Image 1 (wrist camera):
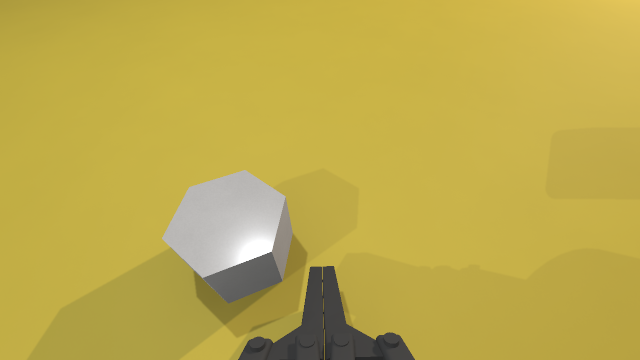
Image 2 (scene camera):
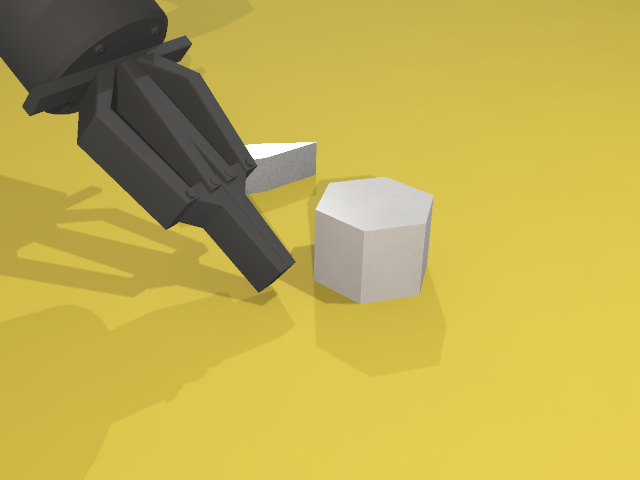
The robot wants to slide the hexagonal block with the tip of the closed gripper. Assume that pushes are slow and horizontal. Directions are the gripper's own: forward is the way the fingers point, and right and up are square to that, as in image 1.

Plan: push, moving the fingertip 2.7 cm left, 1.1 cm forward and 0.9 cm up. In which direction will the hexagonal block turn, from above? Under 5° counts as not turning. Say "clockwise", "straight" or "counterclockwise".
straight

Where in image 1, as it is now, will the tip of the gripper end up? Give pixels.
(268, 257)

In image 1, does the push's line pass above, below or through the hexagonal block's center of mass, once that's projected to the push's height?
Through it

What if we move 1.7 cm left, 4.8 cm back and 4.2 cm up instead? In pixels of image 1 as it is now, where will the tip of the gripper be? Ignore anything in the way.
(260, 252)
